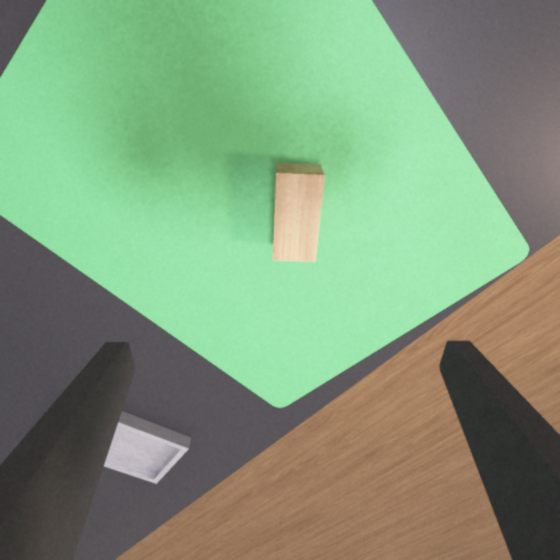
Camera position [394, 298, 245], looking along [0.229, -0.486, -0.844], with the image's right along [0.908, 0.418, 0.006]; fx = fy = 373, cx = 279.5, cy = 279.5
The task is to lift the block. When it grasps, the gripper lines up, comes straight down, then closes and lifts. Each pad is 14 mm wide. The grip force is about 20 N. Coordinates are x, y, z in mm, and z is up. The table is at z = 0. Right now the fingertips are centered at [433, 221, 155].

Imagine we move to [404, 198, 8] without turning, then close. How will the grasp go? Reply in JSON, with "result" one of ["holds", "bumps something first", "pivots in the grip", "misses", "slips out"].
{"result": "bumps something first"}
